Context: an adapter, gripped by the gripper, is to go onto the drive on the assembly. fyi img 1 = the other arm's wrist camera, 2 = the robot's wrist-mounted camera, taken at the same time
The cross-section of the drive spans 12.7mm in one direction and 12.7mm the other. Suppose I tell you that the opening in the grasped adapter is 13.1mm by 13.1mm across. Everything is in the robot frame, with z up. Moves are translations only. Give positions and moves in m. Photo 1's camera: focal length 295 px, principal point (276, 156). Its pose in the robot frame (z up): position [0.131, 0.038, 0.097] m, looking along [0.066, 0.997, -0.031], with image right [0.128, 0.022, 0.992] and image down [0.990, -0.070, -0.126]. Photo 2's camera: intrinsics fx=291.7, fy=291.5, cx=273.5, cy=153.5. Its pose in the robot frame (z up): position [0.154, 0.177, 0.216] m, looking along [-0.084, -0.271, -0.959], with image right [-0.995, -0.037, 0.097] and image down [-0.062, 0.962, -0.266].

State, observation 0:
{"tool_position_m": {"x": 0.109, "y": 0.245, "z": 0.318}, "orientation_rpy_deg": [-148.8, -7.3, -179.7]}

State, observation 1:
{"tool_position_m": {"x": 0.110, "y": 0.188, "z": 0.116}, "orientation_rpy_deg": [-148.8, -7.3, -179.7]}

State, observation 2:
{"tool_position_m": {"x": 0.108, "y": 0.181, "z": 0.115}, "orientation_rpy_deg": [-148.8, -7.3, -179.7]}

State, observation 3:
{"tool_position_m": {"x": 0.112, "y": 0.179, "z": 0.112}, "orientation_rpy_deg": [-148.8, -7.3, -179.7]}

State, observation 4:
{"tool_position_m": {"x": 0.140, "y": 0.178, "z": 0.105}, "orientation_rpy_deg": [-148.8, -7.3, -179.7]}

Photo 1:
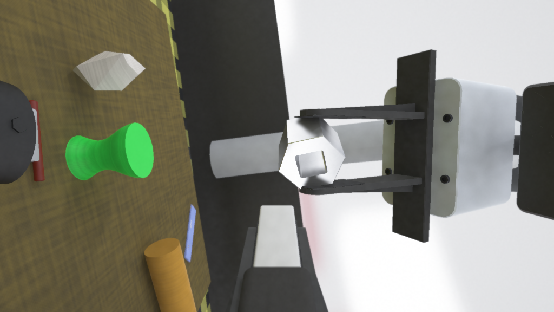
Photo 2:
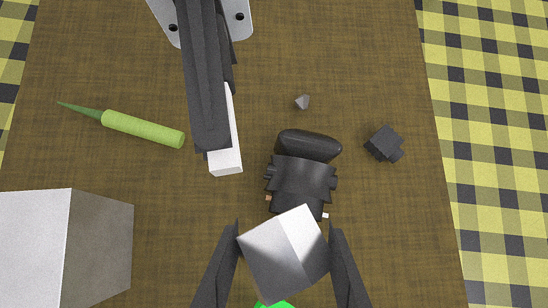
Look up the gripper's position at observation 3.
{"x": 0.112, "y": 0.179, "z": 0.112}
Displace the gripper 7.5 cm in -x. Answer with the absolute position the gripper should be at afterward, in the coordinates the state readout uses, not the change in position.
{"x": 0.065, "y": 0.178, "z": 0.105}
